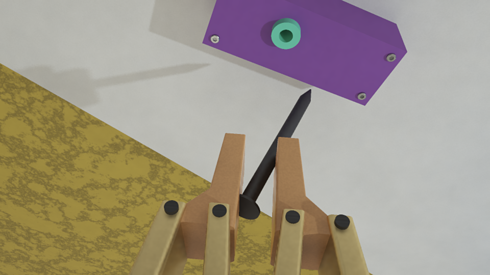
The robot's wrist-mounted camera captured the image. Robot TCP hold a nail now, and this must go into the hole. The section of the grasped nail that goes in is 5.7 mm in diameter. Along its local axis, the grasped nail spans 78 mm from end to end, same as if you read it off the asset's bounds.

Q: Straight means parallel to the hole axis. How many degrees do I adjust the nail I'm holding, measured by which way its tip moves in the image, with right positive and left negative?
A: -19°
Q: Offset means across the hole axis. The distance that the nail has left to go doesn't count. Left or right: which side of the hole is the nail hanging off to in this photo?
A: right
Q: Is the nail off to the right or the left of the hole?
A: It's off to the right.
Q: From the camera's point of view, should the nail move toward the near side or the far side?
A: Toward the near side.
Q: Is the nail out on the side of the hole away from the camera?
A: Yes
